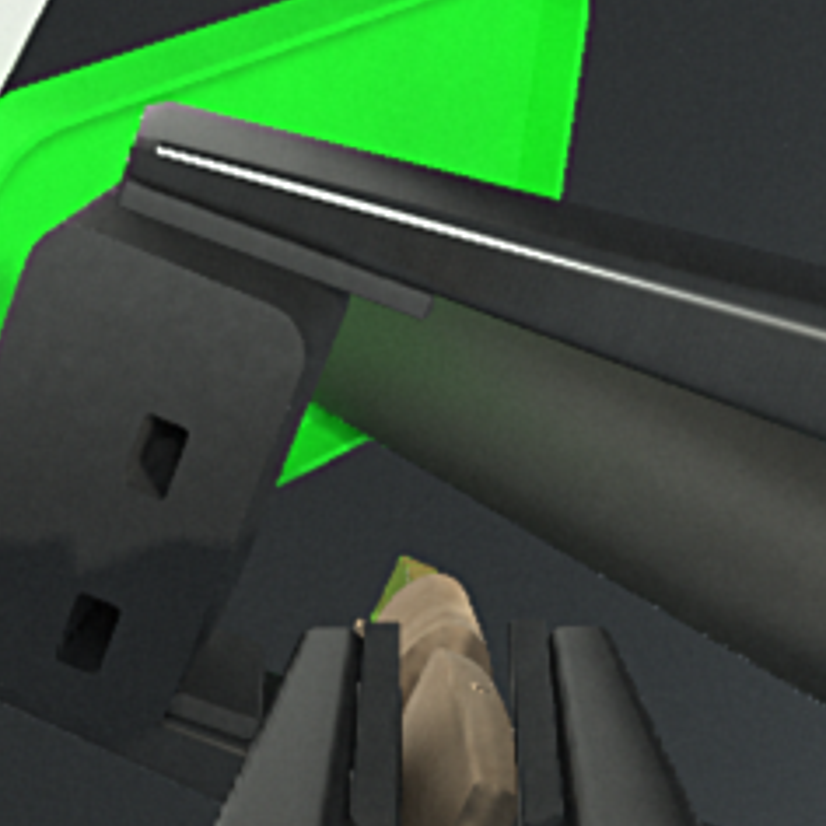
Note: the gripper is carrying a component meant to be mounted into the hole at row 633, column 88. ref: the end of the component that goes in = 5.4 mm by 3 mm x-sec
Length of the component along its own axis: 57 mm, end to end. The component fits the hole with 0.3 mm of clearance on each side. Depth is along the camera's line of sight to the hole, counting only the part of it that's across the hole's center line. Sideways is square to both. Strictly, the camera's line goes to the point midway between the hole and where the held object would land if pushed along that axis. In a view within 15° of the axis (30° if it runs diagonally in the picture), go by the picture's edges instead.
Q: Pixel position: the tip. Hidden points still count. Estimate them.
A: (404, 594)
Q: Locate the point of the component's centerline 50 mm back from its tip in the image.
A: (463, 803)
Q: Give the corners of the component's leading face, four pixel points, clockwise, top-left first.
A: (401, 553), (438, 569), (407, 634), (371, 619)
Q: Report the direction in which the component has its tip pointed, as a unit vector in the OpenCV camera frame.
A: [-0.07, -0.23, 0.97]
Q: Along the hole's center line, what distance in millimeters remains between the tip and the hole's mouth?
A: 1.6 mm
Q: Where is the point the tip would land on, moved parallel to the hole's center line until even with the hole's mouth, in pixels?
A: (407, 587)
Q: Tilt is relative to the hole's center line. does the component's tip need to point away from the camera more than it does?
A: no
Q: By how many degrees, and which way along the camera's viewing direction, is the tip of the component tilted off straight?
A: 10° away from the camera
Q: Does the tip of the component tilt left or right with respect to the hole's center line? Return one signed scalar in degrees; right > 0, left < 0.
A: -7
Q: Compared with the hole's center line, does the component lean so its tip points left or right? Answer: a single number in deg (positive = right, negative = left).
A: -7
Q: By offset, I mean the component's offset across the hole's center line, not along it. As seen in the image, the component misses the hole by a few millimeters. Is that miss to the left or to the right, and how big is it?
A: To the right, 19.0 mm
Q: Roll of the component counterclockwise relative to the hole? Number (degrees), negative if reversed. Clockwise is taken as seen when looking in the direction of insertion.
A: -3
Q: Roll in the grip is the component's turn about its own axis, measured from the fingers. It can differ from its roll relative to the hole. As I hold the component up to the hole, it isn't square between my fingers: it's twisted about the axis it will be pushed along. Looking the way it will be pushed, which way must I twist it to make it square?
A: Counterclockwise
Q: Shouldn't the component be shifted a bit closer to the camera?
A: No
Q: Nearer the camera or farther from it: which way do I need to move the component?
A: Farther from it.
